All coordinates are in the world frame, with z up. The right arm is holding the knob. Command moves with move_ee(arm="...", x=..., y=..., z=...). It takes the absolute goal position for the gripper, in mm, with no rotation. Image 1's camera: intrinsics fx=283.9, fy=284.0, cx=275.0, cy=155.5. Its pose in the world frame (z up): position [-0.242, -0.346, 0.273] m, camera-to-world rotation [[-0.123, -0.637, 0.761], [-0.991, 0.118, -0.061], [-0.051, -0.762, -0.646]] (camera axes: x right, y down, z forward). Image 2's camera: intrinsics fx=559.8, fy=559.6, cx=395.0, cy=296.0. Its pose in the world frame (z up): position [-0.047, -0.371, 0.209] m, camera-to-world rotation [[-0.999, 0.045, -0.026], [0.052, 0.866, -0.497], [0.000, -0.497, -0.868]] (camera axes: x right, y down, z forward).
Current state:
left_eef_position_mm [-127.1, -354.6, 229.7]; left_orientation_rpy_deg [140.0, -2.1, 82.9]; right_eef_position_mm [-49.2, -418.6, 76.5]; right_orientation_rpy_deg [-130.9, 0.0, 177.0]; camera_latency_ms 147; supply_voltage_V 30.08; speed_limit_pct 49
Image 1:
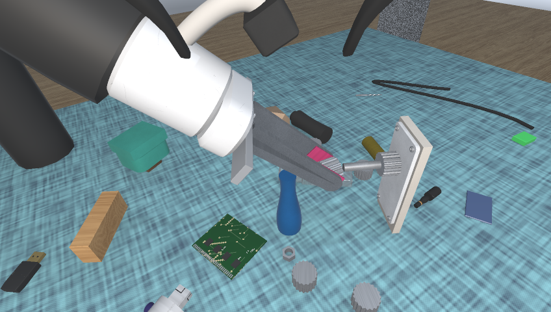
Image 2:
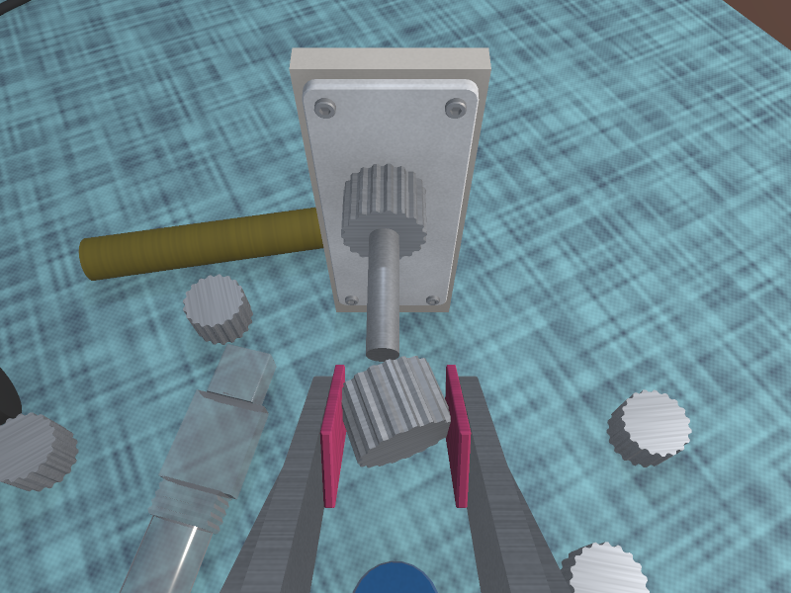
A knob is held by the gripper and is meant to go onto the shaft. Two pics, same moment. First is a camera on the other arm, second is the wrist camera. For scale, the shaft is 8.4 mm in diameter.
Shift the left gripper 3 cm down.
move_ee(arm="left", x=-127.1, y=-354.6, z=199.7)
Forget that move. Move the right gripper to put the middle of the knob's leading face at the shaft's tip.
move_ee(arm="right", x=-49.5, y=-425.7, z=76.4)
